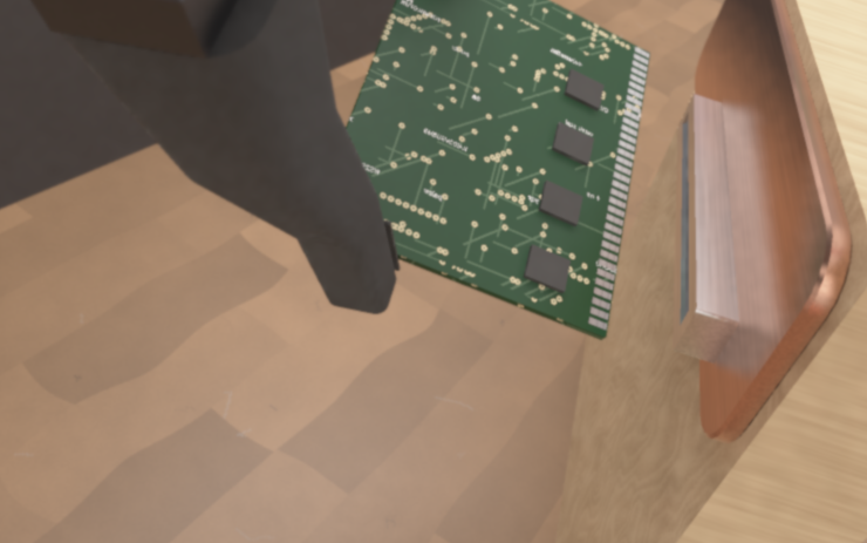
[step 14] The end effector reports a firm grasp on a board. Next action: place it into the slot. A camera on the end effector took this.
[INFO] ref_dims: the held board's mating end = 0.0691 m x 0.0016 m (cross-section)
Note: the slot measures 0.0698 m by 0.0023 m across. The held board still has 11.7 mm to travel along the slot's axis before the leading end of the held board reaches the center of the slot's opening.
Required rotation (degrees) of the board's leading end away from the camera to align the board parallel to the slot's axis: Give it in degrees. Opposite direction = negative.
-15

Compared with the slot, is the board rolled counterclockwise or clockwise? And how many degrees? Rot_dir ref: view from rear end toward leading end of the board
22° clockwise

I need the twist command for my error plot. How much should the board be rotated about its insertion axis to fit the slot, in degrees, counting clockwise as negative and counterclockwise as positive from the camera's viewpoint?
22°

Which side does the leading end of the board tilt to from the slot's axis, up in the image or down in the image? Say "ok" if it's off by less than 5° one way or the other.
Down

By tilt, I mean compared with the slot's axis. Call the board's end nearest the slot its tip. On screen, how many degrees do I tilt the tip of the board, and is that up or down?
6°, up
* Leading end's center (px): x=629, y=181
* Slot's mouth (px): x=685, y=199
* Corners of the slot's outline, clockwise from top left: x=687, y=115, x=687, y=307, x=681, y=317, x=683, y=123
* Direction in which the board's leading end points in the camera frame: [0.89, 0.37, 0.27]
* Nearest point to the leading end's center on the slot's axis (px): x=629, y=181
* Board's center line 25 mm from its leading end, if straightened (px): x=509, y=142
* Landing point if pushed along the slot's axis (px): x=684, y=200
